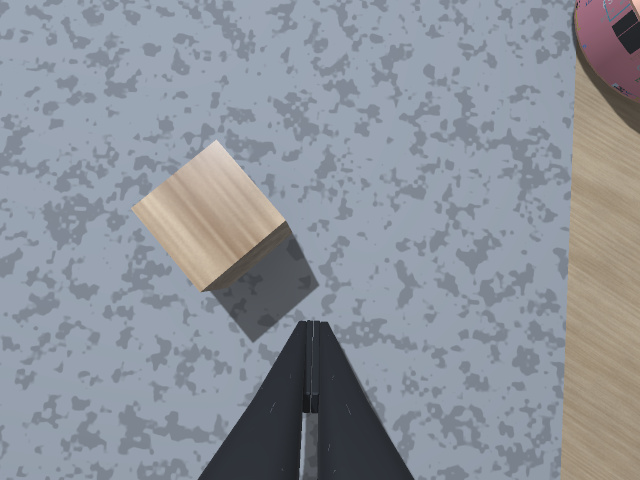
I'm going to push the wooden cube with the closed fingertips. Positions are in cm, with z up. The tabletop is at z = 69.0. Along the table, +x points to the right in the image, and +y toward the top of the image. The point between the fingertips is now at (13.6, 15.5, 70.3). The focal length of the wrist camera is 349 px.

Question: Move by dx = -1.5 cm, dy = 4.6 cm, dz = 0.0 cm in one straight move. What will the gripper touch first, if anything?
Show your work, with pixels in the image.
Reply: Path of the gripper's tip: (313, 328) to (276, 215)
Height above the table: 1.3 cm to 1.3 cm
After 3.4 cm, a finger hits the wooden cube at (273, 240).
Answer: The wooden cube
